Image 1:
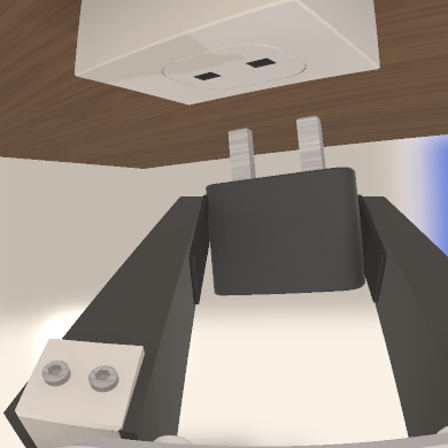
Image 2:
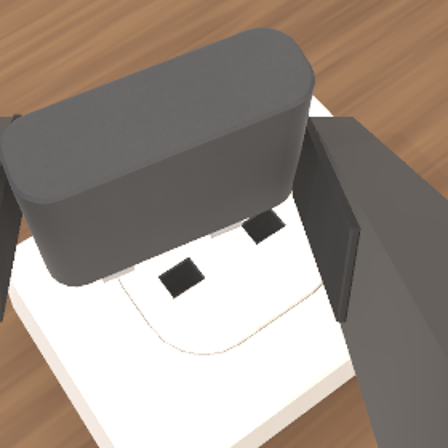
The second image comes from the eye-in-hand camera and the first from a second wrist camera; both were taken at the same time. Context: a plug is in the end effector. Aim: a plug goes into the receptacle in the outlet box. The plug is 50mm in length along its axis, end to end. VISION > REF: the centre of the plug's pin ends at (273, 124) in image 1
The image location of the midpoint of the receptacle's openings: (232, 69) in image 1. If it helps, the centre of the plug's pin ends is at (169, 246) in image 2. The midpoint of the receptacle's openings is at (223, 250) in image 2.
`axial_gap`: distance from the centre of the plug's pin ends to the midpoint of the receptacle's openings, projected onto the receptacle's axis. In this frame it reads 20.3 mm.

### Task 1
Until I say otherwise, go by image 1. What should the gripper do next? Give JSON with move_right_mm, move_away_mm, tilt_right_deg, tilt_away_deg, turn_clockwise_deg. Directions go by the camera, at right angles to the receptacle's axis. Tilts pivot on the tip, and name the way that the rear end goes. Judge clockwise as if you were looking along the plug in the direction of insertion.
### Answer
{"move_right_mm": -12.4, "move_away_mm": 8.4, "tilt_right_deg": -4, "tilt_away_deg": 2, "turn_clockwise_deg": -12}

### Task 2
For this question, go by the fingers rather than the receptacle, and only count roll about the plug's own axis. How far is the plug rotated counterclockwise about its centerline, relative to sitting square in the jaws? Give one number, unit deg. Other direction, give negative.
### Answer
22
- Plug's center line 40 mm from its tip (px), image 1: (285, 257)
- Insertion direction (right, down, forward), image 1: [-0.02, -1.00, 0.05]
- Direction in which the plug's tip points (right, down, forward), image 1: [-0.09, -0.99, 0.09]
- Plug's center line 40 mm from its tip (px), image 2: (160, 143)
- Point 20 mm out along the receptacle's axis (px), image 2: (231, 207)
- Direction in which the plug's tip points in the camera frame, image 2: [0.09, 0.52, 0.85]
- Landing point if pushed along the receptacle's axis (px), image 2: (166, 287)
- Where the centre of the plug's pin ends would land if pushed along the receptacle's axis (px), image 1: (271, 60)
